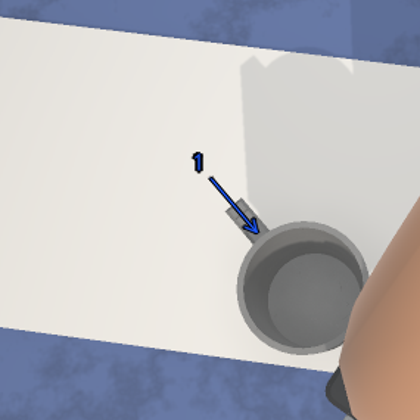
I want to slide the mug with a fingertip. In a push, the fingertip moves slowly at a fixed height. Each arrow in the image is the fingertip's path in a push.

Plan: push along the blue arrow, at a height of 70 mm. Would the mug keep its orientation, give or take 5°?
Yes
